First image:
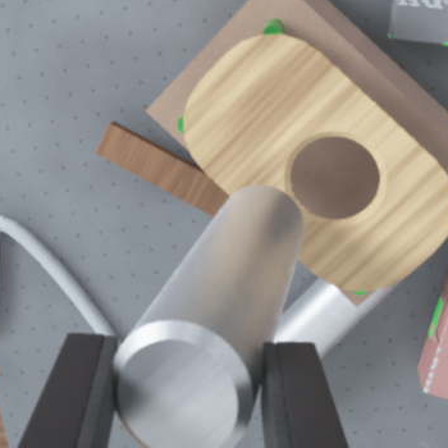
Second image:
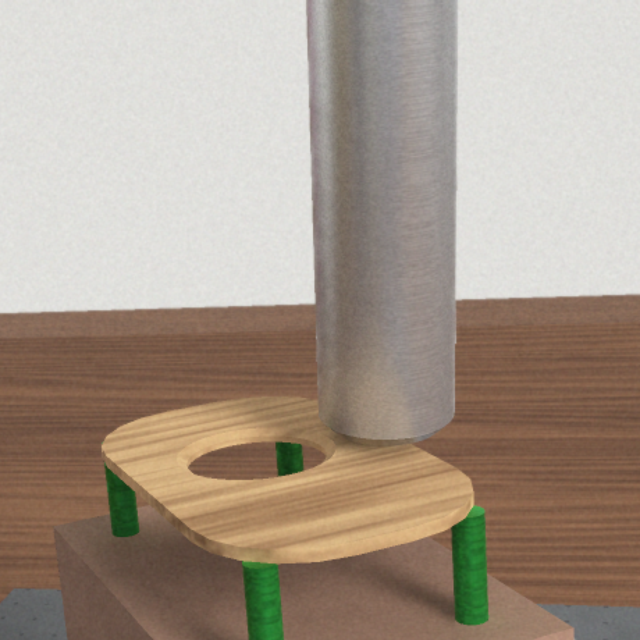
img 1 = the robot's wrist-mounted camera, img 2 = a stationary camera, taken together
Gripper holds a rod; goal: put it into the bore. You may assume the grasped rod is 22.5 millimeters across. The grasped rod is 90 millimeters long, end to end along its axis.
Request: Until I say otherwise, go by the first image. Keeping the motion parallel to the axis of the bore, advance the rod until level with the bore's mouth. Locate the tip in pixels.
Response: (263, 221)

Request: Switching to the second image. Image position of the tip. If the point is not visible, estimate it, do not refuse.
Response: (386, 422)

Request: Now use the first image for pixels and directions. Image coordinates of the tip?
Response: (262, 224)

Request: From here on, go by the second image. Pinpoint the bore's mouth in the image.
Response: (256, 452)

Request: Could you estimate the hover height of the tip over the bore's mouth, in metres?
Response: 0.0023

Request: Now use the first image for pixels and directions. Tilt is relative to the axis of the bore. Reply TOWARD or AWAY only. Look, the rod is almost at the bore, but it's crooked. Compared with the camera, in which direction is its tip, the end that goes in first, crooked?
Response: AWAY

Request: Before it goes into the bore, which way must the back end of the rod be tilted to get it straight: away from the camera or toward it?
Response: The back end must be tilted 5° away from the camera.

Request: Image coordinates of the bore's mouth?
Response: (334, 180)

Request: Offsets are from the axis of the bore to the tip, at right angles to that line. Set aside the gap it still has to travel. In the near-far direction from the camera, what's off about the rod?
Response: It's too far from the camera.

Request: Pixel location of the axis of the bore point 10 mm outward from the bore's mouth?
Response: (335, 193)

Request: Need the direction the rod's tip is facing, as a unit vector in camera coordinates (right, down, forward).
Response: [0.24, -0.10, 0.97]

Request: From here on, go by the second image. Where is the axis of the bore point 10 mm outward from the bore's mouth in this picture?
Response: (251, 394)

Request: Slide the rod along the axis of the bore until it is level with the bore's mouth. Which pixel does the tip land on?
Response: (386, 435)

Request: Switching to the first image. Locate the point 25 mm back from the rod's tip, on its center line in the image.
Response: (247, 255)

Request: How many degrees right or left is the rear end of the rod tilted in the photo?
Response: 4° left.

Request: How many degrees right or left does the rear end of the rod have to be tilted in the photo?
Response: 4° right.
